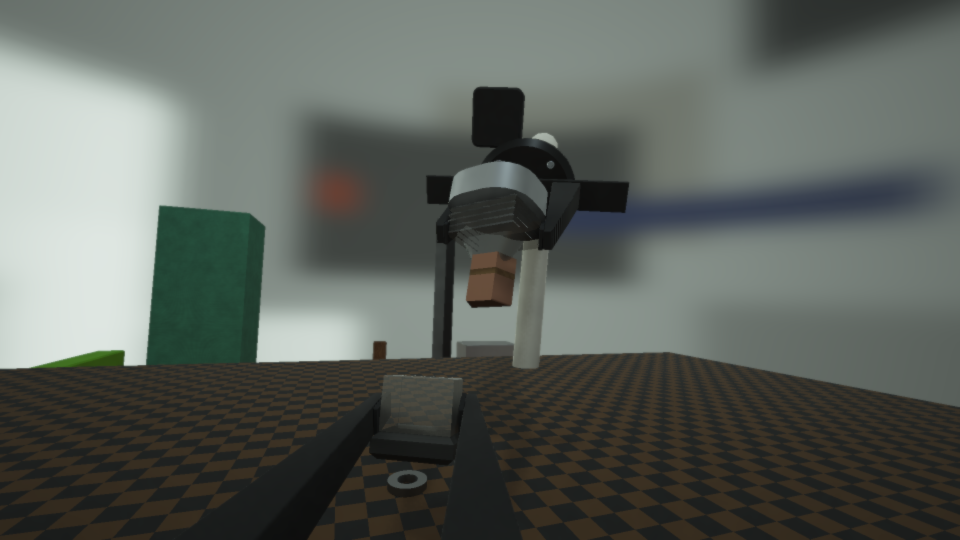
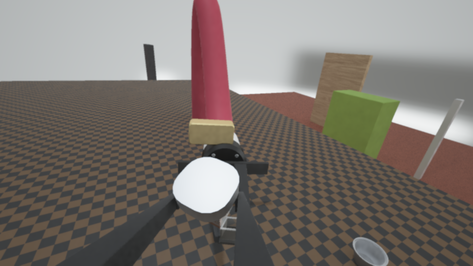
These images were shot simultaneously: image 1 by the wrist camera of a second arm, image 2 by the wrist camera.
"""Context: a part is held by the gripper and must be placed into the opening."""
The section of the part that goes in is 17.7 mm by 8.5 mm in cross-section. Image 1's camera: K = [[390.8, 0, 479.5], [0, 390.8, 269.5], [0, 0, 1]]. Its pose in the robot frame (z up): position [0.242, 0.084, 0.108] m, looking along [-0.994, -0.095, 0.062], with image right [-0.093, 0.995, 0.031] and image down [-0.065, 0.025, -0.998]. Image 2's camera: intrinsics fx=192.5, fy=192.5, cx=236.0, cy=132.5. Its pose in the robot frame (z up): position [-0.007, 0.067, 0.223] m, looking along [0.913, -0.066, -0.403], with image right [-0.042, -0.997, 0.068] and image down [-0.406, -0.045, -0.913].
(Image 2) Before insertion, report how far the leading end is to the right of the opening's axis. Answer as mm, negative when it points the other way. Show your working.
Leading end at (213, 218), opening at (233, 223)
Gap along the axis ≈ 26.1 mm
Pushed straight in, it lands at (212, 236)
Its miss has a component of 19.4 px to the left
Scale that way ≈ 1.16 px/mm
Offset = 19.4 / 1.16 = 16.7 mm
Answer: -16.7

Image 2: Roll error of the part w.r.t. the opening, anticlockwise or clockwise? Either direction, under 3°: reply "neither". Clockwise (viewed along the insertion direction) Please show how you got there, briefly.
Across its leading end, its midline runs from (204, 213) to (222, 223)
Matched to the opening, that would run from (202, 217) to (223, 219)
So it's rolled about 24° clockwise
Answer: clockwise

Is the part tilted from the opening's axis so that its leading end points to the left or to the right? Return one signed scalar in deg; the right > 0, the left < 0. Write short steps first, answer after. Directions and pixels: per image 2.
Leading end at (213, 218)
30 mm back along its center line: (209, 197)
If it were straight, that would be at (213, 193)
The difference has a component of 3.3 px to the left
At about 1.52 px/mm, that's 3.3 / 1.52 = 2.2 mm
Its tail end leans asin(2.2 / 30) = 4° that way, so its leading end points to the right
Answer: 4

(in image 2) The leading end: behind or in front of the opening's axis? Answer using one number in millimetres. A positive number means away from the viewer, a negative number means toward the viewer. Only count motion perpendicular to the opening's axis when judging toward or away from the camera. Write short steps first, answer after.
Image 2: leading end at (213, 218), opening at (233, 223)
Image 1: leading end at (484, 303), opening at (424, 376)
Let g be the gap along the axis, d the offset away from image 2's camera, and s the offset to the right in image 2
s ≈ -16.7 mm
In image 2 it looks 1.5 mm out along the axis: 0.5 g + 0.86 d + 0.08 s = 1.5
In image 1 it looks 26.3 mm out along the axis: 1.0 g - 0.02 d = 26.3
Solving: g = 26.1 mm, d = -11.9 mm
Answer: -11.9

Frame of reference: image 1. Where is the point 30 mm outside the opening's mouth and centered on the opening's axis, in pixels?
(432, 285)

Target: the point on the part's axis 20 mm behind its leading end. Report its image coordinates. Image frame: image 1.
(491, 253)

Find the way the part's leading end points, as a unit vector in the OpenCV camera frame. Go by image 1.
[-0.13, 0.93, -0.35]

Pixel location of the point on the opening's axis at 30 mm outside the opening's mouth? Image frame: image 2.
(235, 202)

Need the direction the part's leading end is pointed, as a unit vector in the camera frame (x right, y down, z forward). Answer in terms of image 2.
[0.00, 0.75, 0.66]

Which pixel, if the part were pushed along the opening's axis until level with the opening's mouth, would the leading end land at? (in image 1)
(481, 378)

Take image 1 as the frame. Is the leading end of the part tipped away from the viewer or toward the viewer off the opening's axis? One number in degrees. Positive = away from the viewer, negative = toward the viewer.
-6

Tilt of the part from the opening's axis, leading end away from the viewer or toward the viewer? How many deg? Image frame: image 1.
6° toward

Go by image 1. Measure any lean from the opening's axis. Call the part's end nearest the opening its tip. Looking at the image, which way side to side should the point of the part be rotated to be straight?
Right

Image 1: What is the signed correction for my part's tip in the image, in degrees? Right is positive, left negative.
5°
